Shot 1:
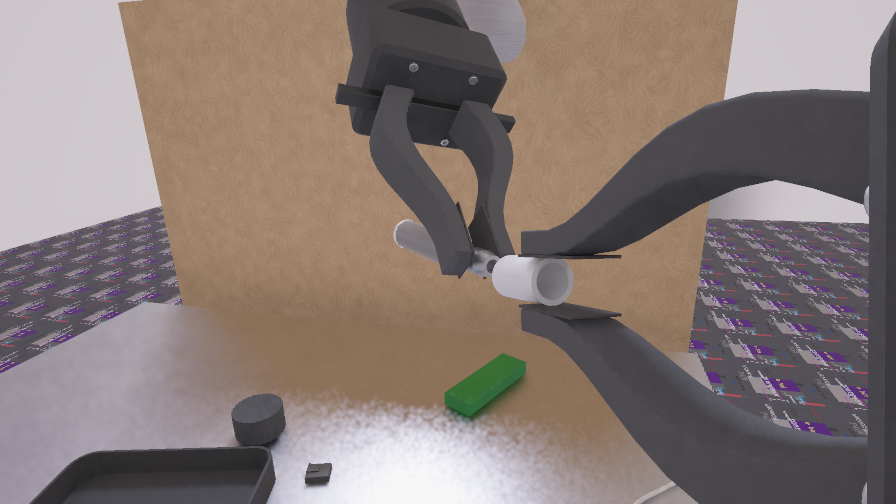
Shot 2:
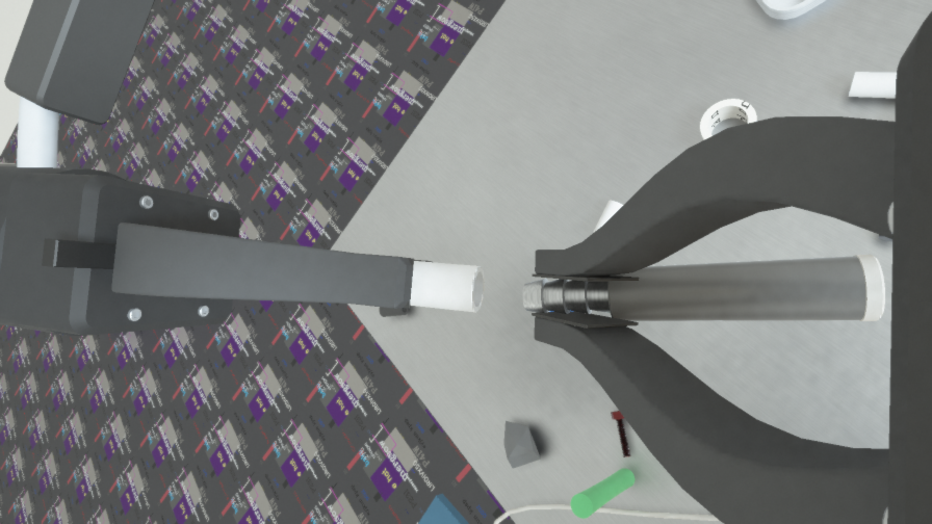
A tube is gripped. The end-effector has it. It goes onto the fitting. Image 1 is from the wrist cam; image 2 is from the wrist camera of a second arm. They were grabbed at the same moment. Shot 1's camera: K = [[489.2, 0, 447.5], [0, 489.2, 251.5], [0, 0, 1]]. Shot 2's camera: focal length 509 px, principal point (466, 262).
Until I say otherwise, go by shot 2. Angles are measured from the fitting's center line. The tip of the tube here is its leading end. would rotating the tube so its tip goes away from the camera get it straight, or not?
no
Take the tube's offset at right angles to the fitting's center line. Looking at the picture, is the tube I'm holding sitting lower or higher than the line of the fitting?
higher
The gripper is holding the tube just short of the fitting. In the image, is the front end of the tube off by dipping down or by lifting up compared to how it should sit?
down
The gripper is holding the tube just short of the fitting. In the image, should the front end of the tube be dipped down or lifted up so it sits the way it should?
up
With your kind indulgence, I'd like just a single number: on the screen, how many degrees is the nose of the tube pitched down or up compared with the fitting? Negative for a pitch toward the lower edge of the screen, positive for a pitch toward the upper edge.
-7°
